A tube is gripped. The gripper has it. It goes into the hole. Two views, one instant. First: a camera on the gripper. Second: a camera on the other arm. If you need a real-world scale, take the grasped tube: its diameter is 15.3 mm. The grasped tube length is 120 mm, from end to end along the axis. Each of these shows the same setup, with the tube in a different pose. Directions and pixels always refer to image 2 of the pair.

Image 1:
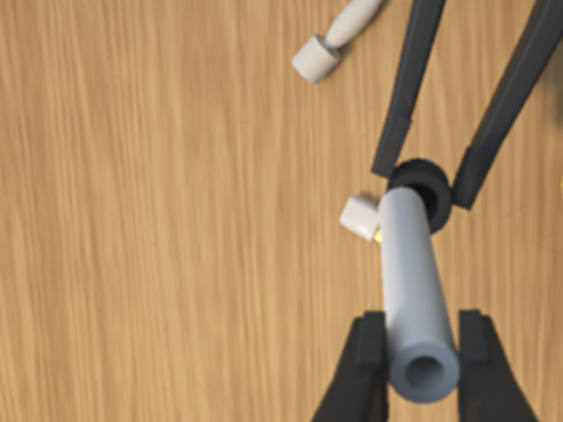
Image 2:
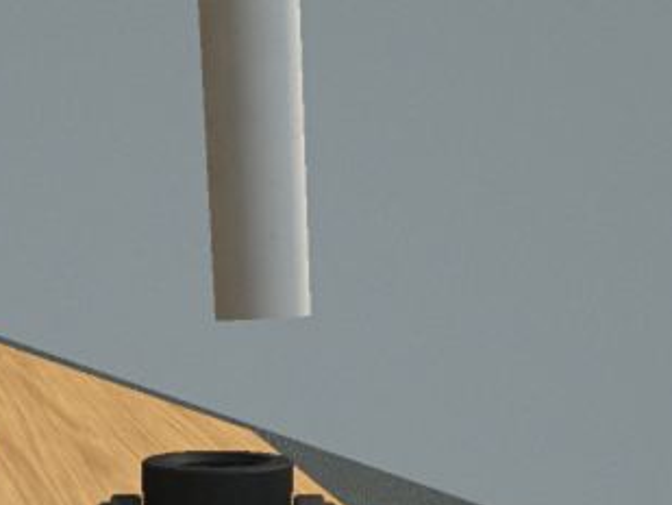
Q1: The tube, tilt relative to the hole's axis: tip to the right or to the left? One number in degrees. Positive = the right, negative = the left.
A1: 3
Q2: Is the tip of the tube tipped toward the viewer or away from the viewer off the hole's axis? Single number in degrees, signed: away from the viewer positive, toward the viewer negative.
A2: 1
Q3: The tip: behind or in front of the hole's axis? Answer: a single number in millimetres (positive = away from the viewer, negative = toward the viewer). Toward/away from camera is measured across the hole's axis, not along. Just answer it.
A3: -2.5

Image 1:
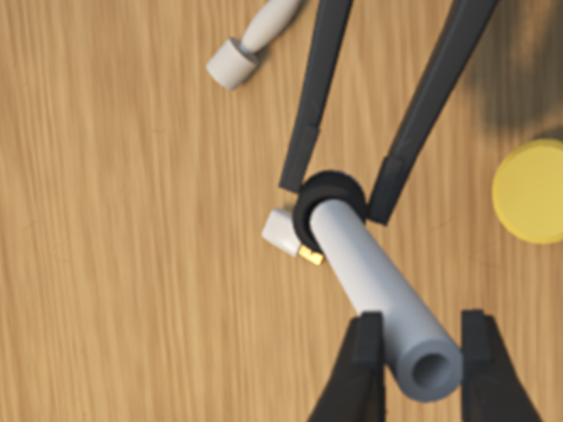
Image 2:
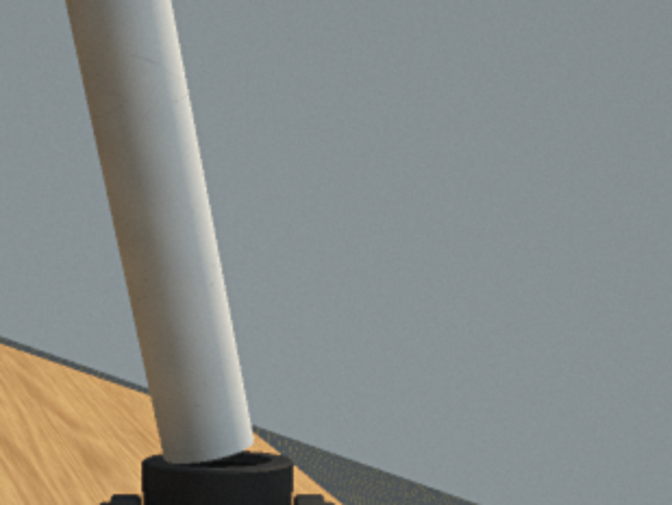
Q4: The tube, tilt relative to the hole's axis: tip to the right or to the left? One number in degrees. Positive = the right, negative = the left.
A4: 11
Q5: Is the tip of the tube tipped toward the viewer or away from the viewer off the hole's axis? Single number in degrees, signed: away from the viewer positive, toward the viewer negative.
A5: 6
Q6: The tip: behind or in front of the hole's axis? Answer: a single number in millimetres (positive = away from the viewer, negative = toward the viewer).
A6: -0.9

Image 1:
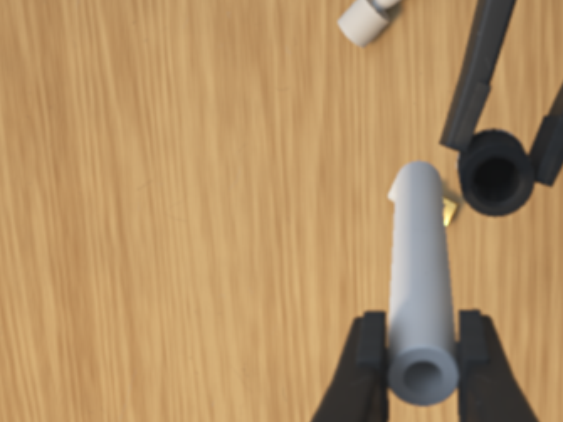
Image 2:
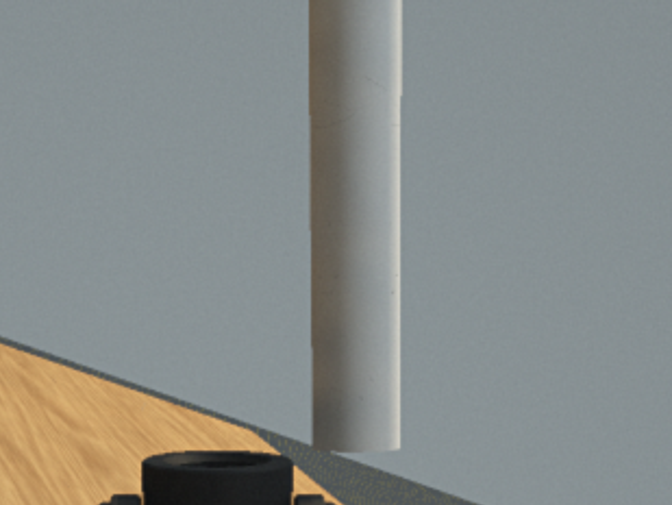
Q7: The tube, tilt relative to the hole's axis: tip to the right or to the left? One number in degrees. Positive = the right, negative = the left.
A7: 1
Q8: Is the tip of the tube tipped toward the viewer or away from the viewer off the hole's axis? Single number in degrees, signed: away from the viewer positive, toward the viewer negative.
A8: -3
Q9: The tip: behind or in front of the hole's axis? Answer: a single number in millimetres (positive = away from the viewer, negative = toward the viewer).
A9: 11.6

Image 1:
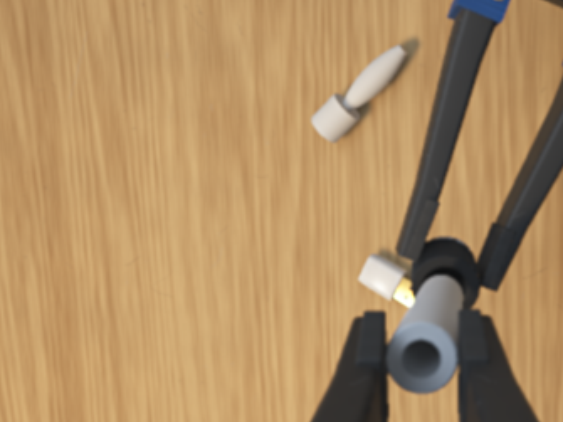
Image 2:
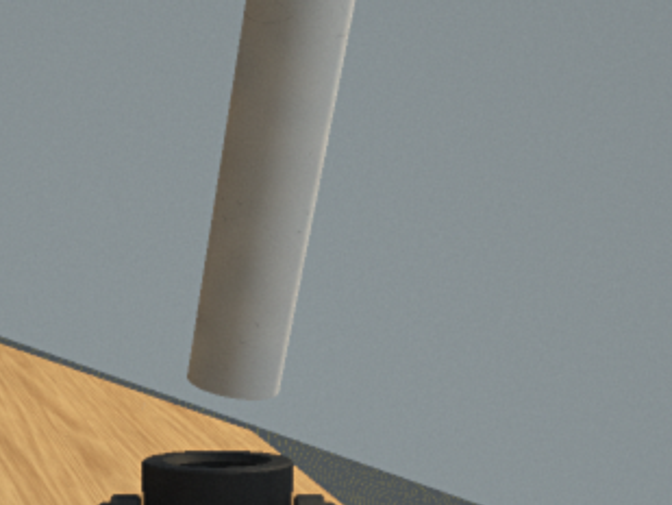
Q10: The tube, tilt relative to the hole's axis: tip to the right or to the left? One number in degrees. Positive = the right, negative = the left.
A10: -9
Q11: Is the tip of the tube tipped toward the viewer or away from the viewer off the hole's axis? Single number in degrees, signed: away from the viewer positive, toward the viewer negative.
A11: 14
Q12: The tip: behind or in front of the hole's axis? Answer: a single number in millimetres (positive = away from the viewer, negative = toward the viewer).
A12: -0.8
